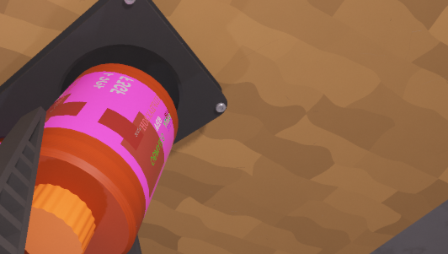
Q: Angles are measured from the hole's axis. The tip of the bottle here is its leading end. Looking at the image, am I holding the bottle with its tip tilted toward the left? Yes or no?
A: No

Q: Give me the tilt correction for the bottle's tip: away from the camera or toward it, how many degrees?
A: Toward the camera, 2.5°

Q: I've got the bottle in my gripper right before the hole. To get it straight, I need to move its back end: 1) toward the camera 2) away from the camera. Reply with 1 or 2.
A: 2

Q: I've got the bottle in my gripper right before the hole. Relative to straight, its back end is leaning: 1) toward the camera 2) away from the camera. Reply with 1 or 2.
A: 1

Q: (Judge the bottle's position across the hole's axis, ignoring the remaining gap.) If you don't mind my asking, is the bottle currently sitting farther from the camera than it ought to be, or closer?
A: closer

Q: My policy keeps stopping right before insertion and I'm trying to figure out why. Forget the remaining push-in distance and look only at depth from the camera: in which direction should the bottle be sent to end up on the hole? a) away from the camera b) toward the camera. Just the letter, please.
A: a

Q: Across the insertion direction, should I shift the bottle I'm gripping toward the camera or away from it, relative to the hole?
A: I should shift it away from the camera.
